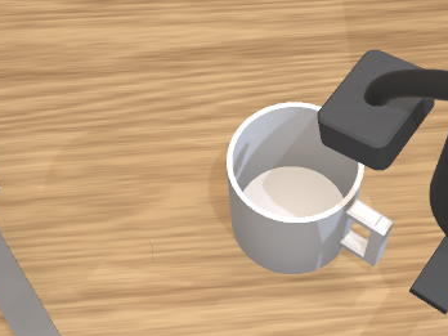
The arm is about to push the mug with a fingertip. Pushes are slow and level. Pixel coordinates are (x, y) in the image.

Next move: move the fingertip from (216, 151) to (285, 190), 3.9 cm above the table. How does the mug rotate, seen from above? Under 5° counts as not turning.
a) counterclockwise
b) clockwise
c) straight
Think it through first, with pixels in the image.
In the image, it goes mostly right.
The center of mass is at (300, 200).
The push's line passes through the center of mass.
Pushing right, through the center of mass, slides it with almost no turn.
Answer: c
